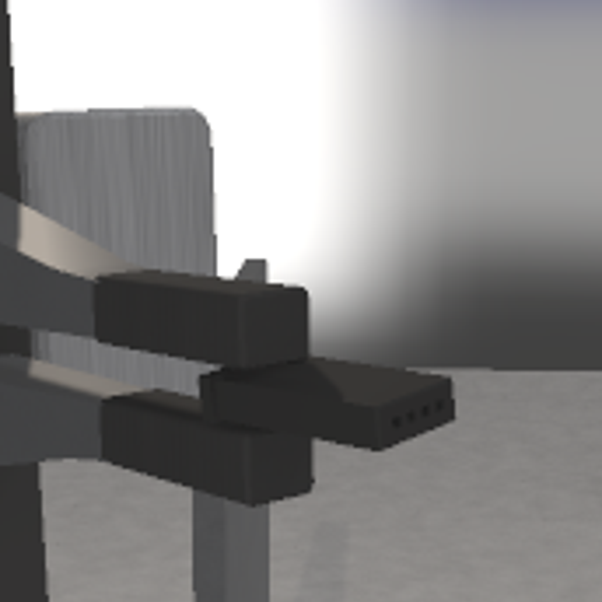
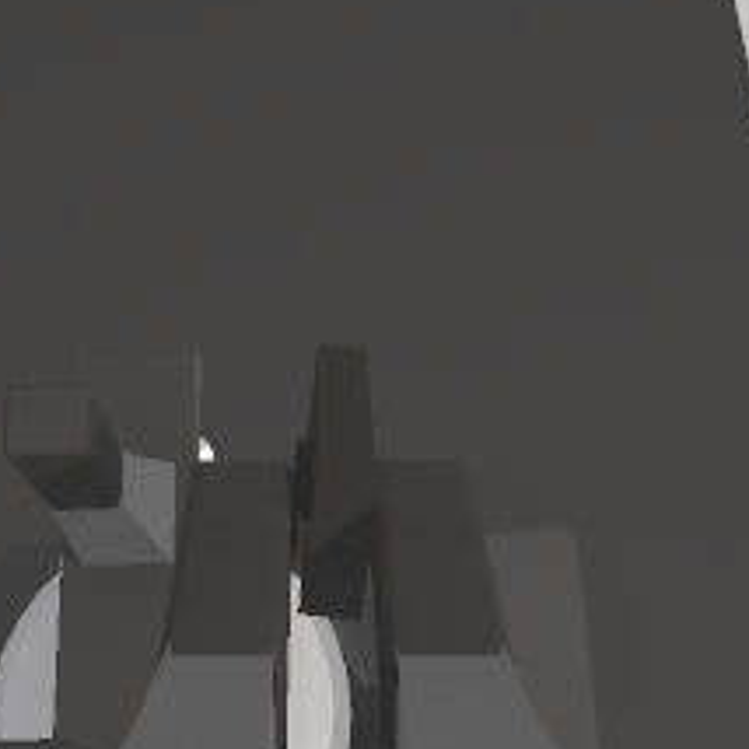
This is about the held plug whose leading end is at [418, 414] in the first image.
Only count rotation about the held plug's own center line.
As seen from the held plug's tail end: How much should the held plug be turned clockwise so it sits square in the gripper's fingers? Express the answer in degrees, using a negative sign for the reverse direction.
-6.9

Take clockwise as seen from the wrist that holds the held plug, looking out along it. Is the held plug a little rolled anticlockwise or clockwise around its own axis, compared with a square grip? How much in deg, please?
6.9 degrees clockwise

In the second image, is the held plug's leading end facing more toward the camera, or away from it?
away
